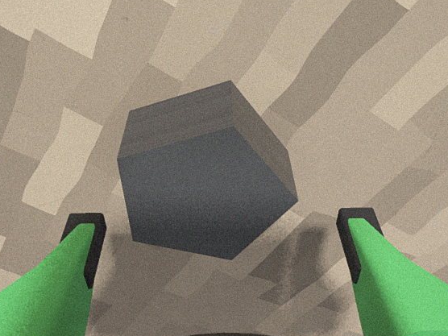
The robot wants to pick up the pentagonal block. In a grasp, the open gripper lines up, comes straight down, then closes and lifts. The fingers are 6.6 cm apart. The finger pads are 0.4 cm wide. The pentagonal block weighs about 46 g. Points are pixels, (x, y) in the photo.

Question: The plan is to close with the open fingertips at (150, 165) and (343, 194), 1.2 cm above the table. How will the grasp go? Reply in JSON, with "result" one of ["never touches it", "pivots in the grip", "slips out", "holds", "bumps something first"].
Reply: {"result": "bumps something first"}
